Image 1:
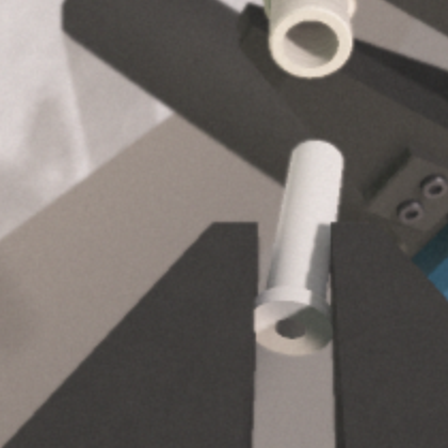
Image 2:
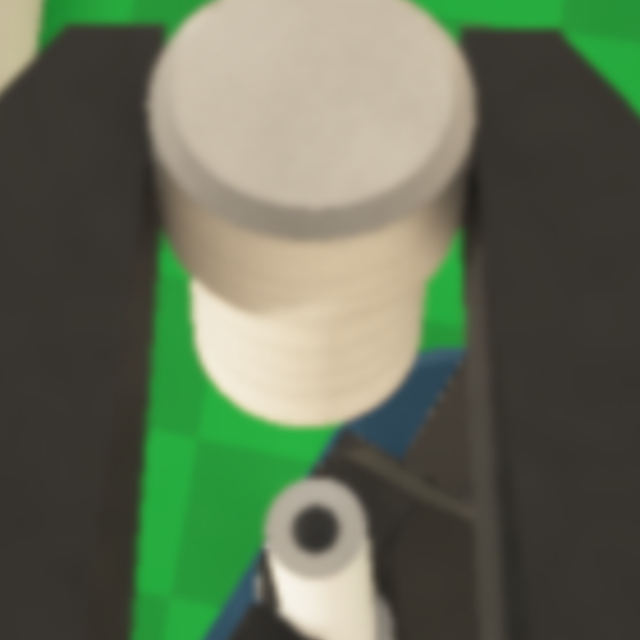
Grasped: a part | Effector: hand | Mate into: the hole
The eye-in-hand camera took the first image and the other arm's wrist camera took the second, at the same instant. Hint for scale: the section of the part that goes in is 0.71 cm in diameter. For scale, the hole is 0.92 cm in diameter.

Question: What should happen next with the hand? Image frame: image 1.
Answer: Tilt the part's rear end 7° right, pivoting on its tip. Move the part 1 mm towards the camera. Then push it straight in.
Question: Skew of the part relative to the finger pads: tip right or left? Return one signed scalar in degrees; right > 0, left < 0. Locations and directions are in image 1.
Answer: 7
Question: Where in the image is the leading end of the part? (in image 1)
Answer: [317, 160]
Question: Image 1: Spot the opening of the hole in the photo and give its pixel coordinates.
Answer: [310, 44]
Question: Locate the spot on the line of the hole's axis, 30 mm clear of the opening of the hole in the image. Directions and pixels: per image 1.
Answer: [313, 164]
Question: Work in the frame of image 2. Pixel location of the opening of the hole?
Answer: [308, 322]
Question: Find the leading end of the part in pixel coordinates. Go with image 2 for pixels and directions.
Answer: [315, 529]
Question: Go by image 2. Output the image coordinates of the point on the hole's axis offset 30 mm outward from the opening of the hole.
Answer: [304, 527]
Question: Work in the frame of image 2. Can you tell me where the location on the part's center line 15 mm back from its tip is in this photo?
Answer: [326, 588]
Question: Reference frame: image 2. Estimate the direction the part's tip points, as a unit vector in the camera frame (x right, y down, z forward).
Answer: [-0.04, -0.60, -0.80]
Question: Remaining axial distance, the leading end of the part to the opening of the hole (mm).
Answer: 28 mm
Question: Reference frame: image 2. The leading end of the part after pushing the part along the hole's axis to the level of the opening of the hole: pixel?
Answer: [321, 339]
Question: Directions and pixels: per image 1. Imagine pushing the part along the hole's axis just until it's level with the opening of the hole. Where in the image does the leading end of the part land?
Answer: [313, 51]
